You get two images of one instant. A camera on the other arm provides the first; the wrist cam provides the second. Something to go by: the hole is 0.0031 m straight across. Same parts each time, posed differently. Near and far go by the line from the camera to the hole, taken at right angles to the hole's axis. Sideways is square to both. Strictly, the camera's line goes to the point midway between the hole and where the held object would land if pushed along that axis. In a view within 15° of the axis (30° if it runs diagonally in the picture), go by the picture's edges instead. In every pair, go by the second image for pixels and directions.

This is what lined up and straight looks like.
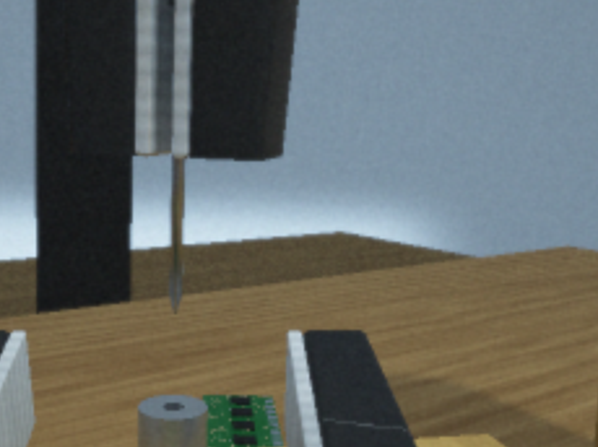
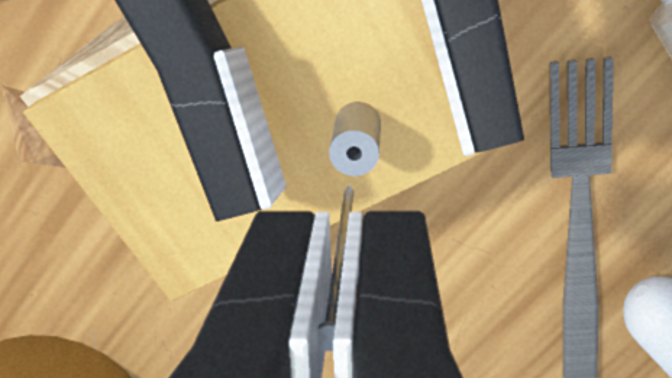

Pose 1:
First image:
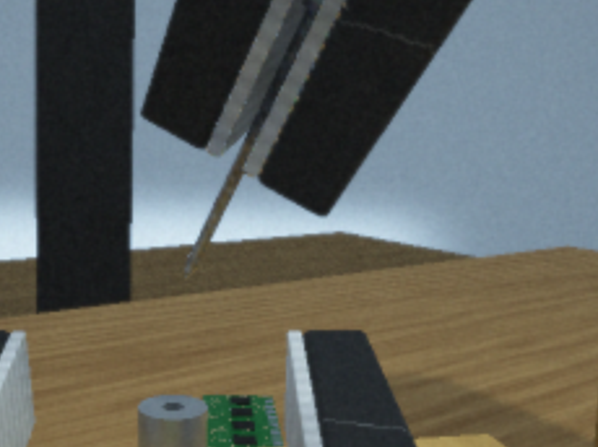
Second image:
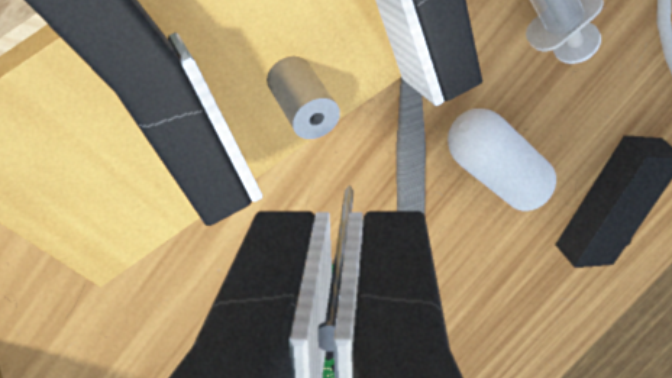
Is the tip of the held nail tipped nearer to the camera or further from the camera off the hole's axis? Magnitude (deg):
Further, 27.0°
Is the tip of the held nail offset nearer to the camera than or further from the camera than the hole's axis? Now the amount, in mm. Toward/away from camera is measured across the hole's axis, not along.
Further, 1.0 mm
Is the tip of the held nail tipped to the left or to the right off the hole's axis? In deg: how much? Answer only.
Right, 17.2°
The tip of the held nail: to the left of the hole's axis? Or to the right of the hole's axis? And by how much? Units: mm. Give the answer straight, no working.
Left, 1.4 mm
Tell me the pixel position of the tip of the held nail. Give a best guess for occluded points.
(349, 185)
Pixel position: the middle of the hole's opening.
(316, 119)
